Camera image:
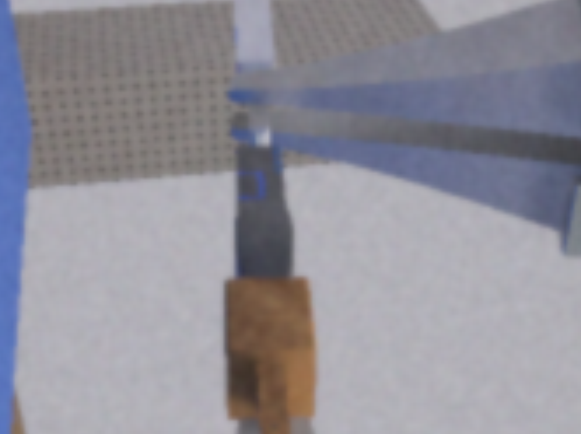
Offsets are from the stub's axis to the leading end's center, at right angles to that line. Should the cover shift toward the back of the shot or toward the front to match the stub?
Toward the back

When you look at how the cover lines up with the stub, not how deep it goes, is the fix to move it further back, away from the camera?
Yes
